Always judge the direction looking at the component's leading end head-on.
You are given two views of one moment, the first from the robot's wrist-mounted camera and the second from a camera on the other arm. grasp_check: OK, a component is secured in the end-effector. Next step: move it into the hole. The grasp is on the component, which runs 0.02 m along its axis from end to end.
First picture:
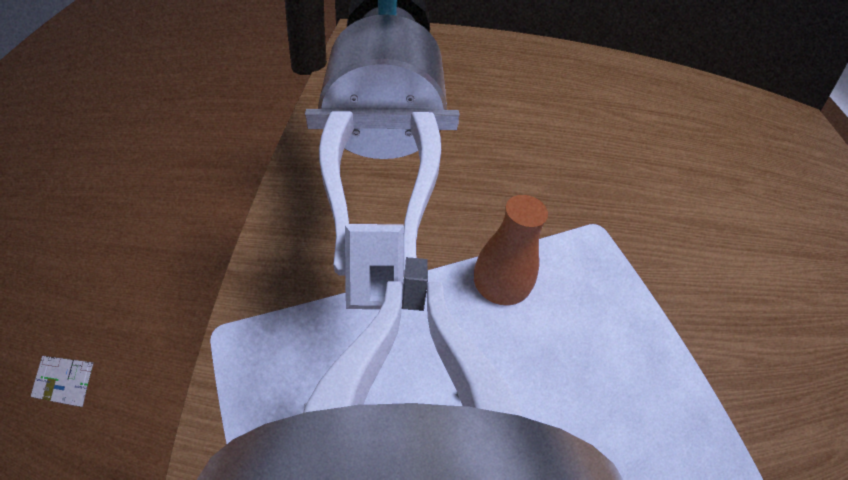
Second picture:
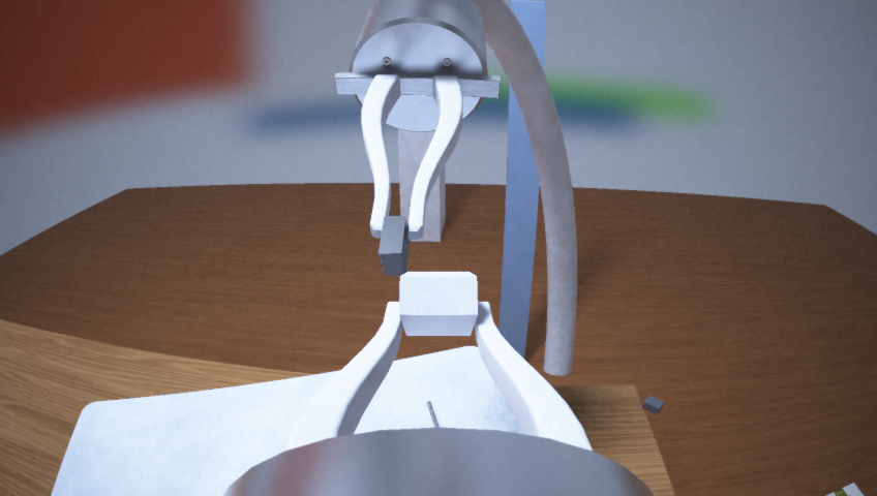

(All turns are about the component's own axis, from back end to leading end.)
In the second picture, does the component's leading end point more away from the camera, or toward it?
Toward

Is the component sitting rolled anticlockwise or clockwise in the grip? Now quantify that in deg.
Anticlockwise, 5.1°

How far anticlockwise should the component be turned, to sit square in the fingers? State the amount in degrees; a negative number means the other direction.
-5.1
